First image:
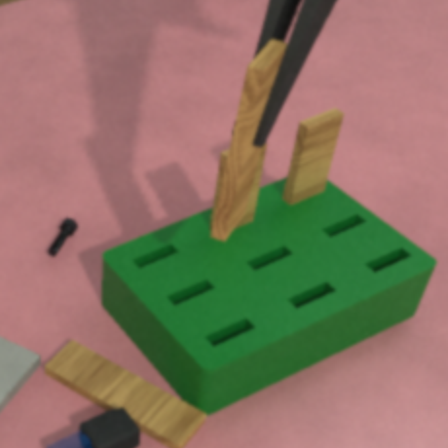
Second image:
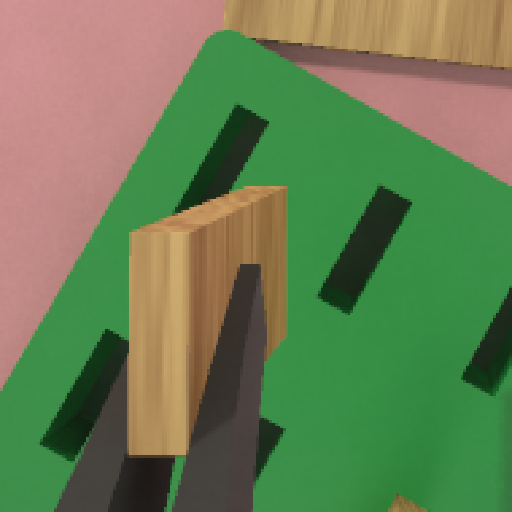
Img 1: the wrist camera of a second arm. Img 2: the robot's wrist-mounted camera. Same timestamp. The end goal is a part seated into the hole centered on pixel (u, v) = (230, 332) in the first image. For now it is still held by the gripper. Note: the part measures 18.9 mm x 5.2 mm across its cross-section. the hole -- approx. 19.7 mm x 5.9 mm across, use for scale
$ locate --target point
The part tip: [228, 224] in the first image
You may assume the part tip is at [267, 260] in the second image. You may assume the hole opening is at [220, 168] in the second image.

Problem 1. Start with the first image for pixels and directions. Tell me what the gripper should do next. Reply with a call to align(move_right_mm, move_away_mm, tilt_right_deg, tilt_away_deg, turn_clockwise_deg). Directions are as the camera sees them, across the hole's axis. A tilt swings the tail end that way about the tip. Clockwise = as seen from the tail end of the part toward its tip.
align(7.3, -13.9, -3, -1, 29)
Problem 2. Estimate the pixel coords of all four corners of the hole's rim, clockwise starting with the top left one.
[204, 336], [246, 317], [256, 327], [213, 346]
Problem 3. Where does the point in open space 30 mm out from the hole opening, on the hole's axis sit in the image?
[240, 275]
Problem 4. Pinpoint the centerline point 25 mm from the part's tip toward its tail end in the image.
[241, 167]
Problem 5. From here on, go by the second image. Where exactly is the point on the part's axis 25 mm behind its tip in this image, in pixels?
[235, 284]
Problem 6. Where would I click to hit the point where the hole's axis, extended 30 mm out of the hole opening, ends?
[193, 171]
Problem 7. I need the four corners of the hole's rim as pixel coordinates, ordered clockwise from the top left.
[236, 103], [269, 122], [205, 234], [171, 215]
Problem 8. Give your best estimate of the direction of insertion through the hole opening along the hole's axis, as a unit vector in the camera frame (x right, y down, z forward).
[-0.04, 0.09, 0.99]
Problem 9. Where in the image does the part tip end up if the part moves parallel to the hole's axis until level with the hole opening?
[292, 241]
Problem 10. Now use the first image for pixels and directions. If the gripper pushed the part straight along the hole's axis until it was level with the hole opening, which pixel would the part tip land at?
[215, 303]
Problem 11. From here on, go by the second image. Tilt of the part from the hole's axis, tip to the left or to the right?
Right
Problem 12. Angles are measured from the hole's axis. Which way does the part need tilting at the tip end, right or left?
Left
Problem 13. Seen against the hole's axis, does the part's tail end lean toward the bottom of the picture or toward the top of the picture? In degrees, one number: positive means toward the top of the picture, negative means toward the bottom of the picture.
-2
